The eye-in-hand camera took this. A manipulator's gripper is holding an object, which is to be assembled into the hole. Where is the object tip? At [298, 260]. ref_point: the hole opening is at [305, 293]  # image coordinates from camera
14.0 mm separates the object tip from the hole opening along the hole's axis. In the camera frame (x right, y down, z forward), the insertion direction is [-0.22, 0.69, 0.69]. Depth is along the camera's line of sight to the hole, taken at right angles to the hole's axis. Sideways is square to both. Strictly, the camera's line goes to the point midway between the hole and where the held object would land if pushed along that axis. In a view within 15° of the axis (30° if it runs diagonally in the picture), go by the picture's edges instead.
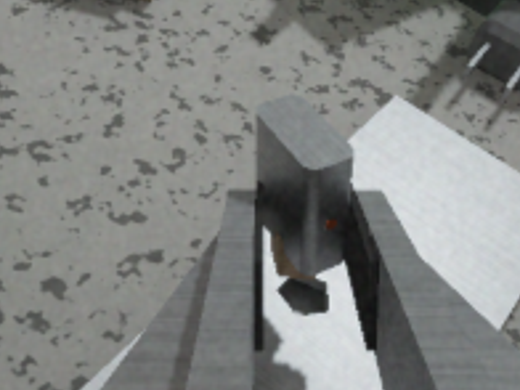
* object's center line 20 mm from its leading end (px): [301, 183]

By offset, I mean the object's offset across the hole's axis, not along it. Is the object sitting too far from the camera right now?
No

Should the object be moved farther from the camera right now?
Yes
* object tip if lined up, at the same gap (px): [322, 254]

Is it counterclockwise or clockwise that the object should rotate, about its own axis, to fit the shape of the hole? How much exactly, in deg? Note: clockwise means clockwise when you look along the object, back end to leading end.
26 degrees counterclockwise
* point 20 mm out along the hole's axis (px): [331, 235]
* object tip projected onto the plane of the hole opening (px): [281, 300]

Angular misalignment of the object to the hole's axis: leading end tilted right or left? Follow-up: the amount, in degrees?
14 degrees right

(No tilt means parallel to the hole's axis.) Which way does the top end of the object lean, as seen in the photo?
Left
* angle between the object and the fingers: 66 degrees

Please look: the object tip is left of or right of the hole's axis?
left

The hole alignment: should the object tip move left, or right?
right
